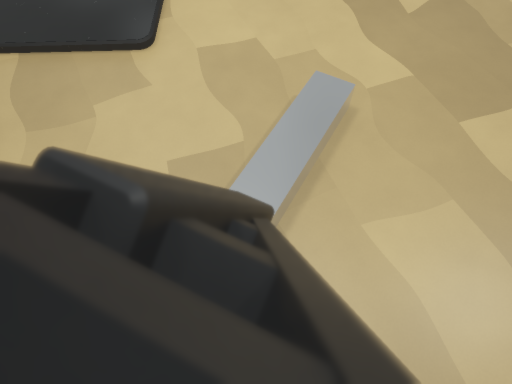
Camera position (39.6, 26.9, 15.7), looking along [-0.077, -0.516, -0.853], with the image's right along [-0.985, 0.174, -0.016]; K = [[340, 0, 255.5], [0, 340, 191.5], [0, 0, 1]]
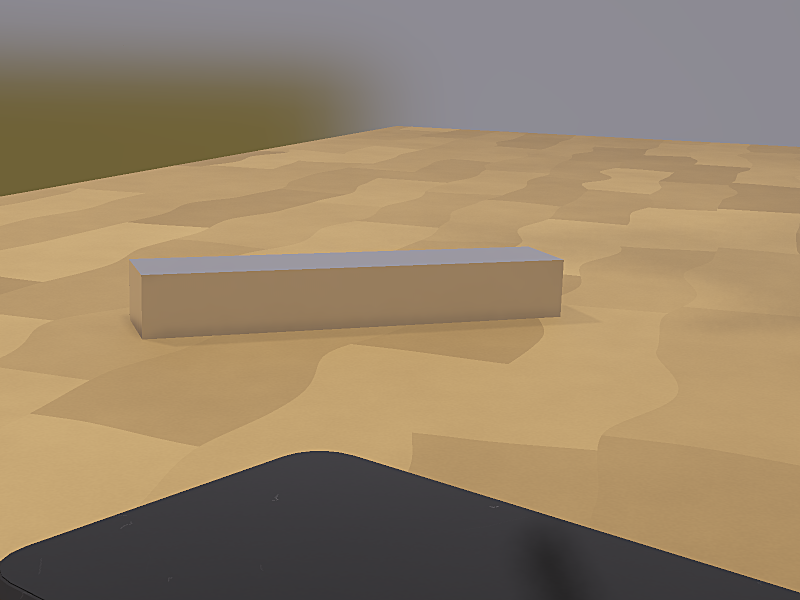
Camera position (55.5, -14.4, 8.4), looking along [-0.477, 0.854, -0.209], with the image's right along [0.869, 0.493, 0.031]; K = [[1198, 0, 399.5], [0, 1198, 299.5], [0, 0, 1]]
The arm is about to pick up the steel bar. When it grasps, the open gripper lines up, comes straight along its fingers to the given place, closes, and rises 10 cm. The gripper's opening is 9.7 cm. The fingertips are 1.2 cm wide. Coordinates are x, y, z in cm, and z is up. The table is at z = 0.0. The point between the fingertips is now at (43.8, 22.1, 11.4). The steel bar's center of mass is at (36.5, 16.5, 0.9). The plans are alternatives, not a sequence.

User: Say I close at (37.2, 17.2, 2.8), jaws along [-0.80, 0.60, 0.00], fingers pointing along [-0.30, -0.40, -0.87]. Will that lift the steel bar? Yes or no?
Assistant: No

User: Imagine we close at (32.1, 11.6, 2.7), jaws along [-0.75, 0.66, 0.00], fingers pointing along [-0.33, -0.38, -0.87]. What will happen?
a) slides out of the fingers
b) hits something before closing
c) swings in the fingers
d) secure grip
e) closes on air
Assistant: e

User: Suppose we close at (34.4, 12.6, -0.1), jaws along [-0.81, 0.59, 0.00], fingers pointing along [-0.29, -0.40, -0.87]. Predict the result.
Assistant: A finger hits the table on the way in.

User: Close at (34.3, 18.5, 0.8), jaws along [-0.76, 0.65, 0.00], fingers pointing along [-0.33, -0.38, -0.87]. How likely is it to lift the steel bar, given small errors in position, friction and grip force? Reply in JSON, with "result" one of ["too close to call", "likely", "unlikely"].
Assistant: {"result": "likely"}
